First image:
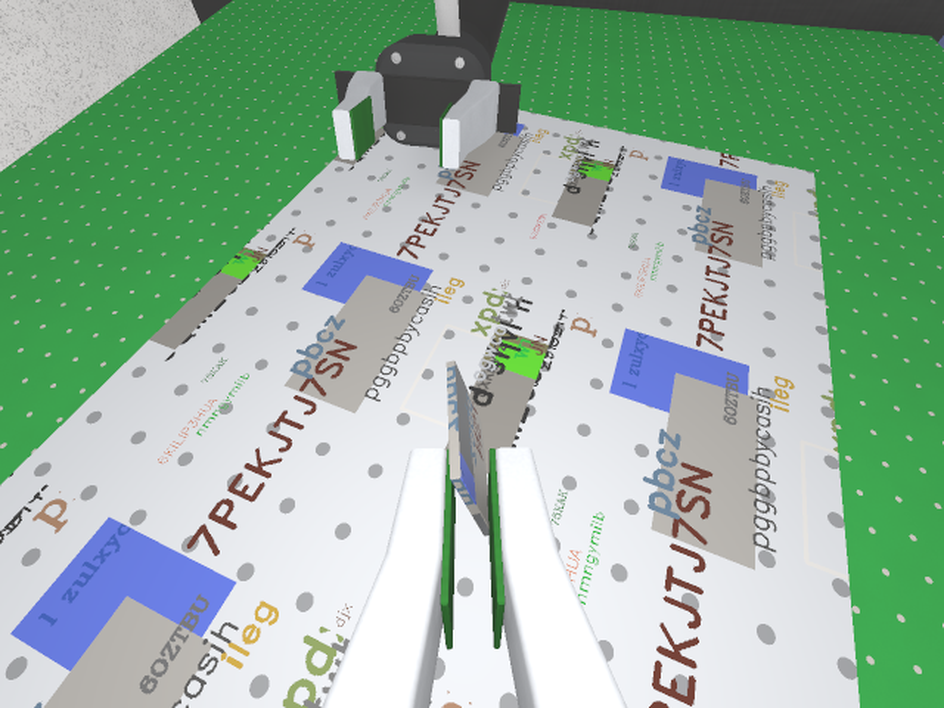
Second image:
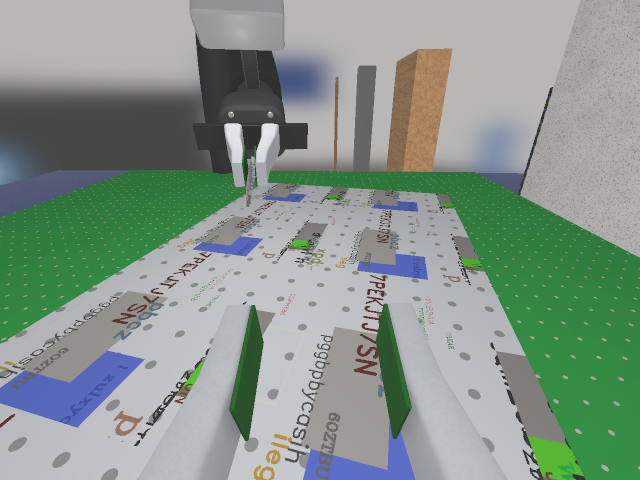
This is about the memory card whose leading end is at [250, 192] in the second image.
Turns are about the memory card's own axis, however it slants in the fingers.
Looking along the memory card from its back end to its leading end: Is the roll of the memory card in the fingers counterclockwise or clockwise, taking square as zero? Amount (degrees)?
Counterclockwise, 15.8°
